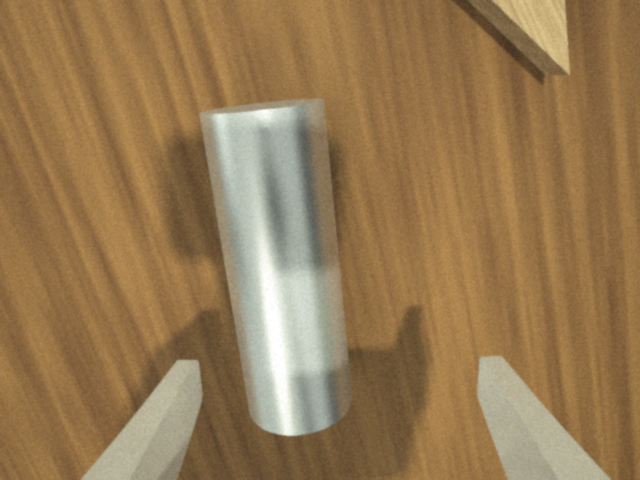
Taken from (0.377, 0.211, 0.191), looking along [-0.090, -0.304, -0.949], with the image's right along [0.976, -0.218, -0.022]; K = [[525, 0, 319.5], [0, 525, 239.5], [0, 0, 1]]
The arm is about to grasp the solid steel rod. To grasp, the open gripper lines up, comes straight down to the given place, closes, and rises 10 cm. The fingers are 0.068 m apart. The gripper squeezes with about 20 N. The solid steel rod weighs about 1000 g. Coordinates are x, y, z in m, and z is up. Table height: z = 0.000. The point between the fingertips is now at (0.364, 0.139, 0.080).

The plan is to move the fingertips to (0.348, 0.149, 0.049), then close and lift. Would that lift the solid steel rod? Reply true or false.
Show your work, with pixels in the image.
Open fingertips: (166, 303) and (394, 299)
Their height above the table: 0.049 m
Way in: clear.
Between the pads: nothing. They close 0.009 m short of it.
Answer: false

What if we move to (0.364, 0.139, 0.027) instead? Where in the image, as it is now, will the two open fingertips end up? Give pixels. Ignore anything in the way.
(237, 290) and (437, 287)

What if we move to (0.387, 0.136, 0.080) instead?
(296, 371) and (578, 368)

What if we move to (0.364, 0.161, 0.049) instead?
(205, 254) and (441, 250)

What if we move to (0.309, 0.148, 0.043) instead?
(55, 322) and (268, 319)
